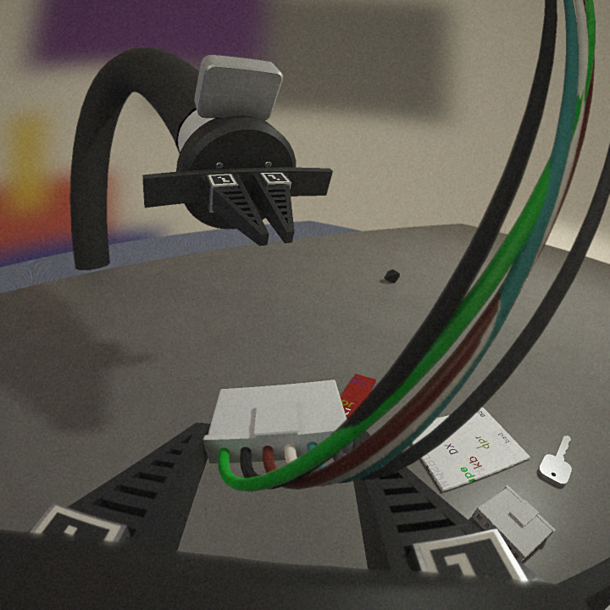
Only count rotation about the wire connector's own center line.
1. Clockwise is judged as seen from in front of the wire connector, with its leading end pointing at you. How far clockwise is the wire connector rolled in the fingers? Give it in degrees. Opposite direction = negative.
6.6
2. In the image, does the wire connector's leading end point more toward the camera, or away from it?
away
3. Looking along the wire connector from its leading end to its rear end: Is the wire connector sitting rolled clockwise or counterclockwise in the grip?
clockwise
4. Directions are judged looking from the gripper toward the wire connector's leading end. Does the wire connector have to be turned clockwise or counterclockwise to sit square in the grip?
clockwise
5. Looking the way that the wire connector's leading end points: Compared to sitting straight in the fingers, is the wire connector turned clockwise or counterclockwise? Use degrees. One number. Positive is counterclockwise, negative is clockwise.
6.6
